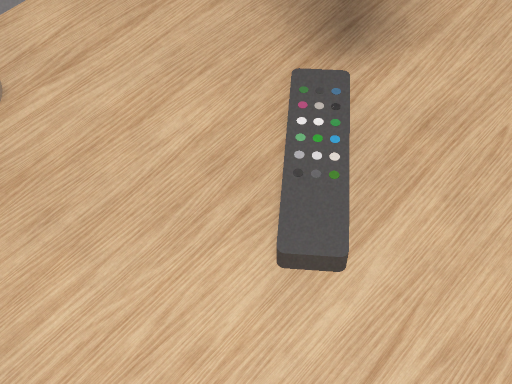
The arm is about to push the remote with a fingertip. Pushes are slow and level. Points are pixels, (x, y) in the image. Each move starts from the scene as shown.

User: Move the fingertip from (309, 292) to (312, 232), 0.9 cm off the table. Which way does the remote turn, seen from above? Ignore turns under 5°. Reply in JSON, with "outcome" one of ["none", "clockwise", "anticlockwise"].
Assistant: {"outcome": "none"}

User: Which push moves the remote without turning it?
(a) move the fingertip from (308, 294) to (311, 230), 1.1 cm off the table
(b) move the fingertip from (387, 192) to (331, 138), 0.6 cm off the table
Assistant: (a)

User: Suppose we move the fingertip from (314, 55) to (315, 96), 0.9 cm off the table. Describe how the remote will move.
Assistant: It slides along with almost no turn.

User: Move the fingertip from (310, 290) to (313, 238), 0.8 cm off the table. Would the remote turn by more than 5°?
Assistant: No

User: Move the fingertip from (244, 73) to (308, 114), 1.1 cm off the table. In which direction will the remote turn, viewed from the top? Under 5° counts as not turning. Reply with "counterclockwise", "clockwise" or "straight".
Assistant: clockwise

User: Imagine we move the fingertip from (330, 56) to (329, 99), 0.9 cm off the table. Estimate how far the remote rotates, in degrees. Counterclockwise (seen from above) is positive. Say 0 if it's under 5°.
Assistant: 0
